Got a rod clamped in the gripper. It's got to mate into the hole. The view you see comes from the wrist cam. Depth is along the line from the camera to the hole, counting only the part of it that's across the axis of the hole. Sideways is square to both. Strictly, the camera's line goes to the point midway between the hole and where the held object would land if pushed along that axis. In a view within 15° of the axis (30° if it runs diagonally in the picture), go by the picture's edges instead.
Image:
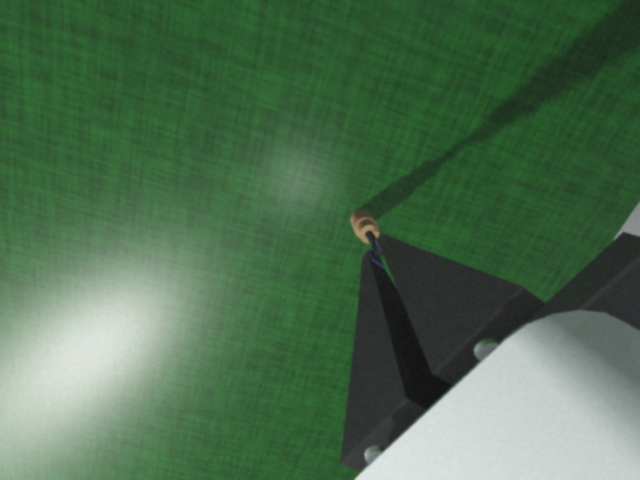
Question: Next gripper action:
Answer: It's lined up and straight, so push it straight in.
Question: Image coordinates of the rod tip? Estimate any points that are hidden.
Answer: [370, 235]
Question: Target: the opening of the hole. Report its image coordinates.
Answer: [369, 234]
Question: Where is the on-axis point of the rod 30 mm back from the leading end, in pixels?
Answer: [379, 252]
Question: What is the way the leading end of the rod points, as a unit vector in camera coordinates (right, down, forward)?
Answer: [0.00, -0.33, 0.95]
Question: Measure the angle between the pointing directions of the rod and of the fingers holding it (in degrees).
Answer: 0°
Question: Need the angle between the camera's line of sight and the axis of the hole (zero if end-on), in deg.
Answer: 20°
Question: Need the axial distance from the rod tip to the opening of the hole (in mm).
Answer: 4 mm
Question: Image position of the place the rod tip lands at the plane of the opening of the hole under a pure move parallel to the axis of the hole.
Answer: [369, 234]
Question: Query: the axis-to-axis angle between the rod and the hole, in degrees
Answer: 0°
